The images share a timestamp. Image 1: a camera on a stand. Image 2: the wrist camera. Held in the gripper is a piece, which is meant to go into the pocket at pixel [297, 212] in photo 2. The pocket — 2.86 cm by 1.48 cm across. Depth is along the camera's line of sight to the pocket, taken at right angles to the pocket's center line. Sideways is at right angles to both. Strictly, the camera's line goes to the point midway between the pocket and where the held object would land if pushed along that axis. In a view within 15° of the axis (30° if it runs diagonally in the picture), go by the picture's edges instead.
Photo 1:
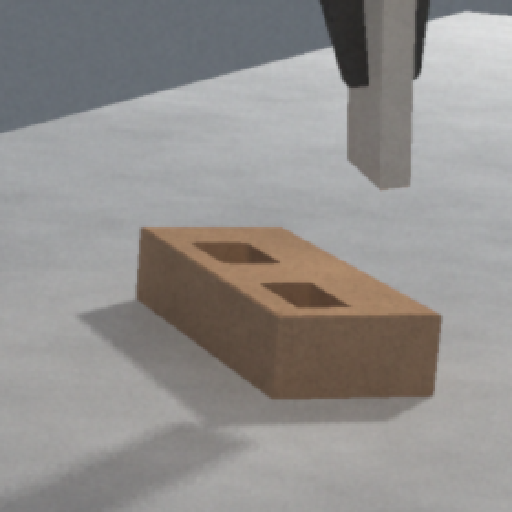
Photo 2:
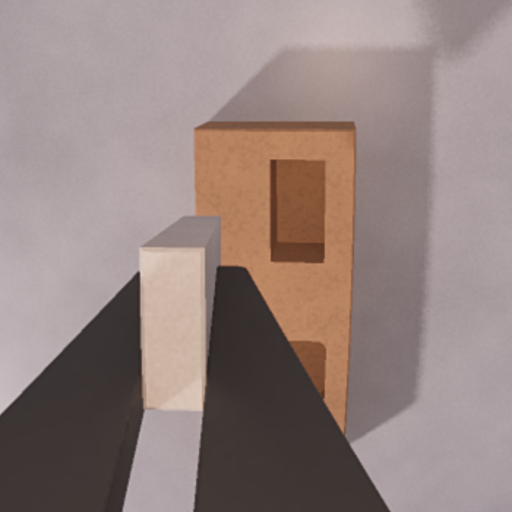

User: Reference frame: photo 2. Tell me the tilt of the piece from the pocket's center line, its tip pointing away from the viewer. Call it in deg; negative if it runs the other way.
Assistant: 13
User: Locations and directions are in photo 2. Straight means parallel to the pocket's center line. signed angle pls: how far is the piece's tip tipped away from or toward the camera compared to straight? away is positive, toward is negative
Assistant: +13°
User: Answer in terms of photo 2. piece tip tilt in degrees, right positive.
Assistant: -3
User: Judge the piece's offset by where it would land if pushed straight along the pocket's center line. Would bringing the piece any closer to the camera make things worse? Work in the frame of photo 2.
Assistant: No
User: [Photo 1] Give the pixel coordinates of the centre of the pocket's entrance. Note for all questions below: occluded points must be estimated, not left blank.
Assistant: (304, 295)
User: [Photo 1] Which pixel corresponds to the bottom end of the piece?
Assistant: (378, 174)
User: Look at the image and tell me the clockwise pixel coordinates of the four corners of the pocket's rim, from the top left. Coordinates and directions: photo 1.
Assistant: (257, 283), (311, 282), (353, 307), (297, 307)
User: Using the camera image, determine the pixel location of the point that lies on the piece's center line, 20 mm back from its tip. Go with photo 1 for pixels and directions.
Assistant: (380, 99)
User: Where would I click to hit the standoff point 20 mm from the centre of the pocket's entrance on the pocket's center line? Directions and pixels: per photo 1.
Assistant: (310, 217)
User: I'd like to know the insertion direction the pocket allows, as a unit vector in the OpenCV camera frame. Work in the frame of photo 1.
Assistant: [-0.07, 0.96, 0.27]
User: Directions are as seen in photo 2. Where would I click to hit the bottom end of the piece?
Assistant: (202, 263)
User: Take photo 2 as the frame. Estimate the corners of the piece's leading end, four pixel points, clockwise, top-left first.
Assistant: (186, 217), (218, 217), (218, 308), (187, 308)
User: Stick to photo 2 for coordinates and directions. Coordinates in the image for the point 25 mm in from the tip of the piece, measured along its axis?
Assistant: (194, 281)
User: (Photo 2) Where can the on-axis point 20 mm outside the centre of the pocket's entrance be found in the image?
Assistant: (292, 232)
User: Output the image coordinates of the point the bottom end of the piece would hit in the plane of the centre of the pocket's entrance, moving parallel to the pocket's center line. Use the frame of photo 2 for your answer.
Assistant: (225, 229)
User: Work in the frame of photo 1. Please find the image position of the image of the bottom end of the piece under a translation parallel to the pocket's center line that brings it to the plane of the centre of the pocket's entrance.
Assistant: (368, 290)
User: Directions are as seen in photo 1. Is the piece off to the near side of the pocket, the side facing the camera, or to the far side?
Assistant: far
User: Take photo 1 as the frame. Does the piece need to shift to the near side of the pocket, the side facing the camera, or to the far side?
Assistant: near
